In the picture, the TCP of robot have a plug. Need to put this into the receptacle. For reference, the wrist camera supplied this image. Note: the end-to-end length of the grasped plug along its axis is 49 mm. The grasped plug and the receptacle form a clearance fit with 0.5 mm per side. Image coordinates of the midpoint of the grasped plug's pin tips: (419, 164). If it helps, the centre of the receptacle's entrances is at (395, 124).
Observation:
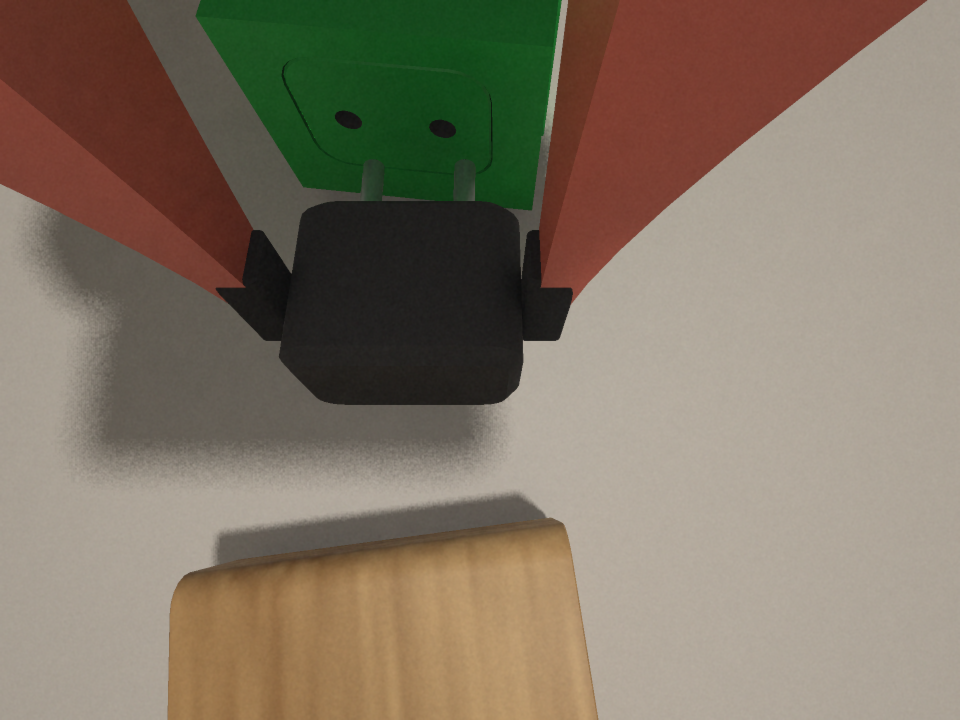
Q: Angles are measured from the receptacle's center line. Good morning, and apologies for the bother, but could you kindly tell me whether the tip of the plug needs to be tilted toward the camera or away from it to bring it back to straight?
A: Toward

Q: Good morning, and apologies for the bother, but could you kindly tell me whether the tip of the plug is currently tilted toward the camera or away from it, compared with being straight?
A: Away

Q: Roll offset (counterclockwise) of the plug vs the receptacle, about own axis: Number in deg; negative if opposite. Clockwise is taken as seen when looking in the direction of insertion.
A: -1

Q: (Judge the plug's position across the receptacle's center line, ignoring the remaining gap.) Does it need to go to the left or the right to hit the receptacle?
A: left

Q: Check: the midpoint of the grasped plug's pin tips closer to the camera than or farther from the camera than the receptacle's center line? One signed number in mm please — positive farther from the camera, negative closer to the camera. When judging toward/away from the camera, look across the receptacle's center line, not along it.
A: 6.0

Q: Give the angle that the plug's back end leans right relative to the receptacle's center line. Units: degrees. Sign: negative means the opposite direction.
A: 5

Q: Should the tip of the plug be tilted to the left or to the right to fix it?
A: The tip should be tilted to the right.
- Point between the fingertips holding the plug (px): (412, 318)
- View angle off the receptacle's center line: 54°
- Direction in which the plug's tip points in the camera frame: [0.00, -0.93, 0.37]
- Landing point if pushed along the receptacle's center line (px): (422, 150)
